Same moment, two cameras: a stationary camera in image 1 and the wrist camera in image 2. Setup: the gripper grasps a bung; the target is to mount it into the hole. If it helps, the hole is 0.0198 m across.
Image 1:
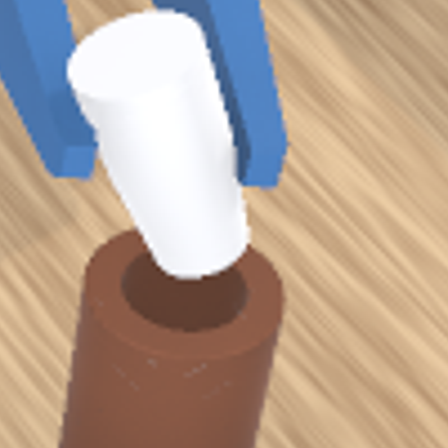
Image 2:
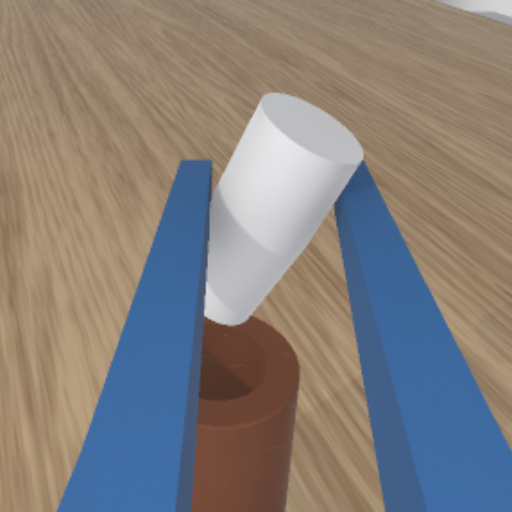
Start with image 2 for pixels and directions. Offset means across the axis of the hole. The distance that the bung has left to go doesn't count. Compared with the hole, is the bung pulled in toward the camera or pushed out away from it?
Pushed out

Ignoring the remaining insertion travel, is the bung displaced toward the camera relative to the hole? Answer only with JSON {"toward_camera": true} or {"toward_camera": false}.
{"toward_camera": false}

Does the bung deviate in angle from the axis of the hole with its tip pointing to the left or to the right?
left

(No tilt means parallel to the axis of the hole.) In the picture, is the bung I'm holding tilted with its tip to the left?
Yes

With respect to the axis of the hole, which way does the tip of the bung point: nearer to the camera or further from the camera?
further

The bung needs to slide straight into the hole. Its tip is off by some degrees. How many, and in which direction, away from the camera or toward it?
5 degrees, away from the camera.
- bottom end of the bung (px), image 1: (202, 245)
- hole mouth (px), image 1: (184, 288)
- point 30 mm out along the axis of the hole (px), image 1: (210, 143)
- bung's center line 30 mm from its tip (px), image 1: (149, 96)
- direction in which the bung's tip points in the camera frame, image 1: [0.36, 0.69, 0.62]
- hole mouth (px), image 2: (215, 359)
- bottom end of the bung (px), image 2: (216, 293)
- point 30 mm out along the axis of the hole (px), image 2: (229, 207)
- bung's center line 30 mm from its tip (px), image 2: (291, 163)
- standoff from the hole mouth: 11.6 mm
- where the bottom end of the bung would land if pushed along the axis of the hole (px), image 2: (211, 349)
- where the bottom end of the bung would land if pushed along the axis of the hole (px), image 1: (192, 299)
